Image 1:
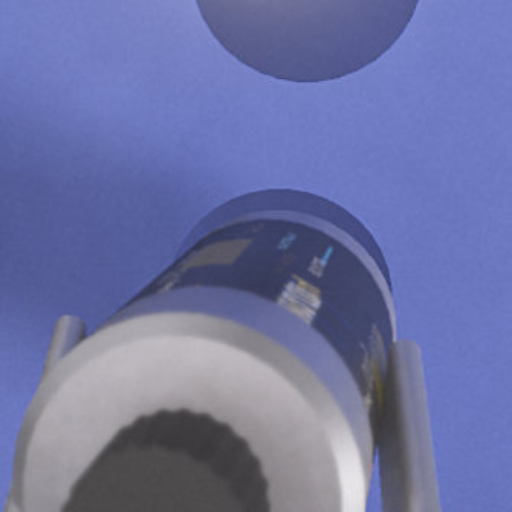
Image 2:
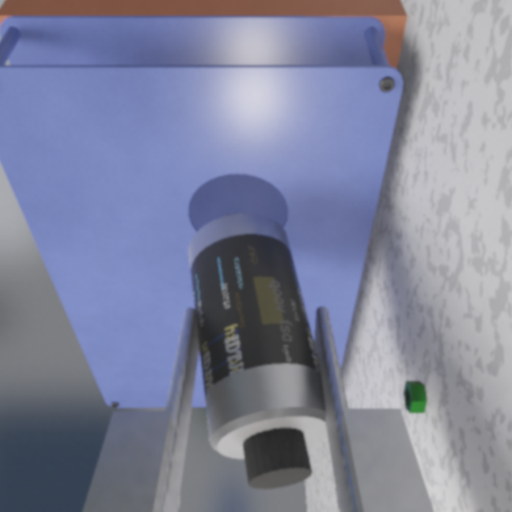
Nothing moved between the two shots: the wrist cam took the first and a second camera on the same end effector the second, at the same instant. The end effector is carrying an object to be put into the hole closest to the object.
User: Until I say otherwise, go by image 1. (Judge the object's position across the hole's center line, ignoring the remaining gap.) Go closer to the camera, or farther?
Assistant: Farther.
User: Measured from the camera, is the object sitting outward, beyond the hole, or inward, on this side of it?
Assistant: Inward
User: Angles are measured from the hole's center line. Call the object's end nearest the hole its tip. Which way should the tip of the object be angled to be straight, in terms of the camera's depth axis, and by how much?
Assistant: Toward the camera, 6°
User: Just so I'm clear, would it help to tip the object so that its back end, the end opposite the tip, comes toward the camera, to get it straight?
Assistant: No
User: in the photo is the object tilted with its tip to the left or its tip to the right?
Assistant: right
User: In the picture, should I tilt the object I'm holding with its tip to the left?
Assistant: Yes
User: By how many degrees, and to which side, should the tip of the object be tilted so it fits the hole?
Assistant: 8° to the left
